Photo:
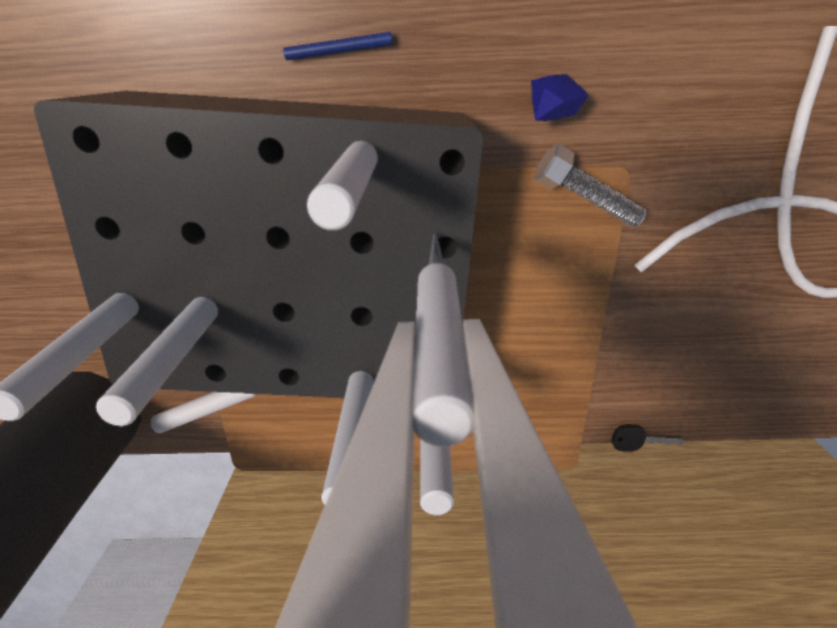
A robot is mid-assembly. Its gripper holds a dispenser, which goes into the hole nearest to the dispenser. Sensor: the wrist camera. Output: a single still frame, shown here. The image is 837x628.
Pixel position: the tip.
(434, 234)
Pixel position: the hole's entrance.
(444, 247)
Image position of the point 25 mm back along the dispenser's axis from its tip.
(435, 253)
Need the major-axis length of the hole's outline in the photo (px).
24 px
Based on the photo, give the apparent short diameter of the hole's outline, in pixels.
22 px
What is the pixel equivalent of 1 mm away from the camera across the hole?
2.1
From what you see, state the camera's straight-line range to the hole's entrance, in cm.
22.8 cm
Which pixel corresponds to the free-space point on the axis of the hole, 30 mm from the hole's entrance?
(447, 273)
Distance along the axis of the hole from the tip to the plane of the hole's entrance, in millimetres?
2.4 mm
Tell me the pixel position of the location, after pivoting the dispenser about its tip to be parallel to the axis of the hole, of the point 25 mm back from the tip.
(436, 254)
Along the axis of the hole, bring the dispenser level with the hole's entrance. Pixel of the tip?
(434, 233)
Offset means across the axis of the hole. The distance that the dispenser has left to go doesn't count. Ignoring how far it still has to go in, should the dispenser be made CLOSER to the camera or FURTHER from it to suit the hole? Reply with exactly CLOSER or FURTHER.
FURTHER
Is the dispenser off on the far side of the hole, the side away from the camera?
No
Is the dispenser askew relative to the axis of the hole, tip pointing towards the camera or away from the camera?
Away
